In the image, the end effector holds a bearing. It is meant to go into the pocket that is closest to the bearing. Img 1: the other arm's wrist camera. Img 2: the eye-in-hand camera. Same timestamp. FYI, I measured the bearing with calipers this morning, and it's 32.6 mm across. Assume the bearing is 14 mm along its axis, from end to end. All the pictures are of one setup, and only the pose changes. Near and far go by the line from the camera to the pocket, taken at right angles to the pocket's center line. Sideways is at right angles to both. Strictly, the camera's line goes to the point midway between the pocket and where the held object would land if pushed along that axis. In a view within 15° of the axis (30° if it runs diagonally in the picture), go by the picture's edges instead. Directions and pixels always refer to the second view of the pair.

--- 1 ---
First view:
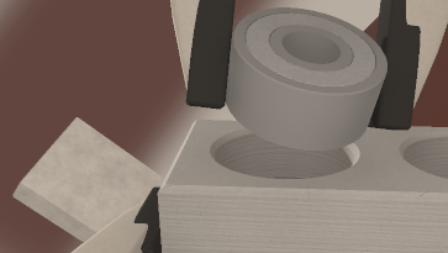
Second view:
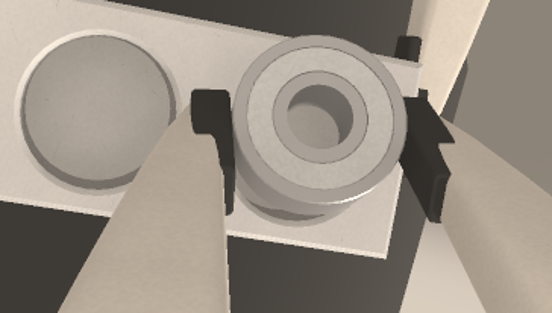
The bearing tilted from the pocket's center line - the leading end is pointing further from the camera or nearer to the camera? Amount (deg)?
14° further
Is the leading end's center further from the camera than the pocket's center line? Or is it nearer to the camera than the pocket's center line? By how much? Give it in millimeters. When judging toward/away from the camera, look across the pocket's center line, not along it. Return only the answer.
3 mm nearer
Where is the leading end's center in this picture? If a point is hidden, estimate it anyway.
[308, 134]
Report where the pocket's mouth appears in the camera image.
[300, 148]

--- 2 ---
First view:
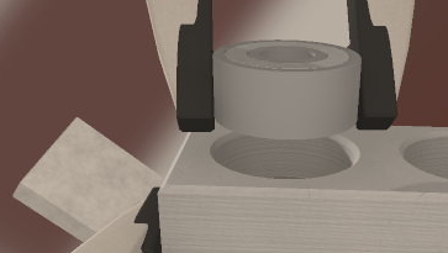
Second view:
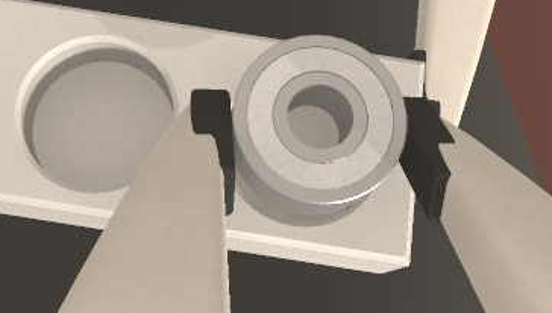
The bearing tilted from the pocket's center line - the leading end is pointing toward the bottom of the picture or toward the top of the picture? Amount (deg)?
0°
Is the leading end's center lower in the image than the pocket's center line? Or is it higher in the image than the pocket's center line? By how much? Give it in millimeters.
0 mm
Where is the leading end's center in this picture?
[308, 134]
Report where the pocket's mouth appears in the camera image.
[302, 144]
